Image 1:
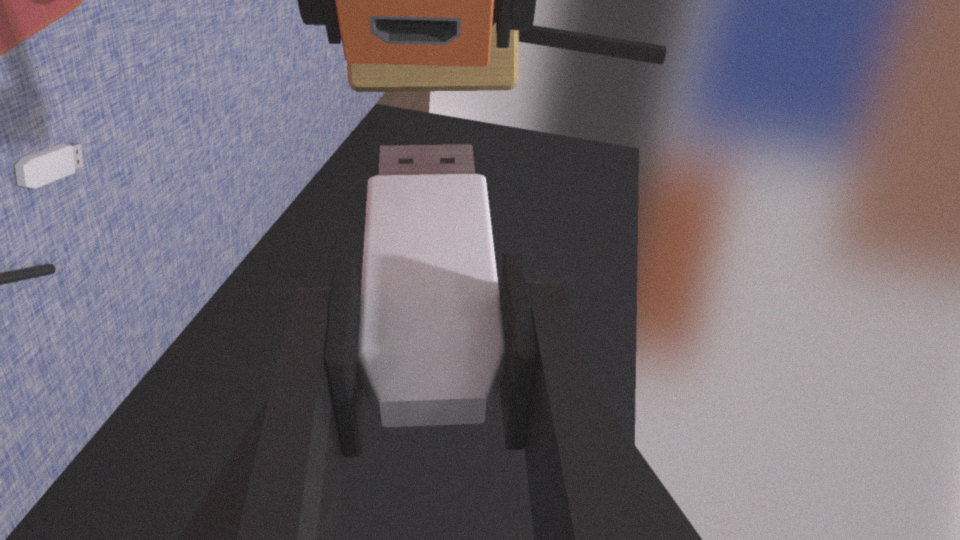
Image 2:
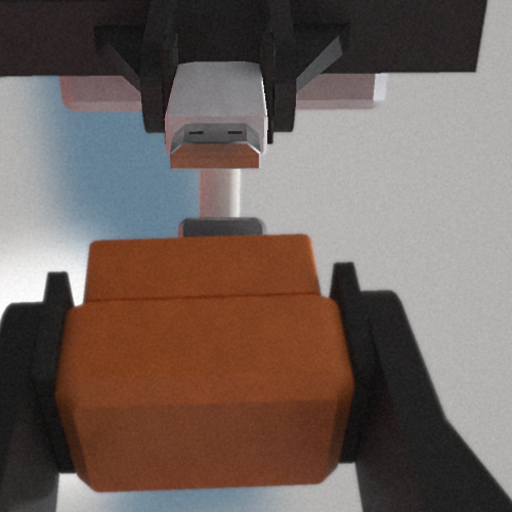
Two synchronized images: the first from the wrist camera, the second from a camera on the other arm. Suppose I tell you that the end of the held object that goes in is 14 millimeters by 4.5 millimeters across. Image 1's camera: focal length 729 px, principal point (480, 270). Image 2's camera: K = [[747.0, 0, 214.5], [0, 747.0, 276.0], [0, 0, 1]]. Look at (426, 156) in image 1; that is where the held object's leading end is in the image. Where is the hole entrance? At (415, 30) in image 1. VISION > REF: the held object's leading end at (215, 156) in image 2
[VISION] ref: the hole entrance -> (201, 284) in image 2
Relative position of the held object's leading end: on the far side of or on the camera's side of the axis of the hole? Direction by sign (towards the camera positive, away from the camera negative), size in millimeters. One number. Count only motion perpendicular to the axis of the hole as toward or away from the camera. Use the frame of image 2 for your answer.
-0.6
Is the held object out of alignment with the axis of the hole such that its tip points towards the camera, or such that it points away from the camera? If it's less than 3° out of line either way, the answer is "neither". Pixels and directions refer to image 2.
Towards
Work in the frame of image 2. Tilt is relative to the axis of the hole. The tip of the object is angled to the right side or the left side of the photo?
It is angled to the left side.
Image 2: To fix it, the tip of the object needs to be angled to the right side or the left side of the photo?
It needs to be angled to the right side.
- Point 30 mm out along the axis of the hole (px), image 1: (408, 167)
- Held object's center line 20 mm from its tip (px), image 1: (428, 244)
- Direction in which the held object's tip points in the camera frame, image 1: [-0.07, -0.71, 0.70]
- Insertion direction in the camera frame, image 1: [-0.01, -0.87, 0.50]
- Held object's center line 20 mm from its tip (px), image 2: (217, 114)
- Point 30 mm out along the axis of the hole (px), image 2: (197, 146)
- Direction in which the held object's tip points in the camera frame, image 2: [-0.02, 0.50, -0.86]
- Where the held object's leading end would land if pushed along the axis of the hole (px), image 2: (223, 286)
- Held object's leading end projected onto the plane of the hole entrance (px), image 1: (431, 28)
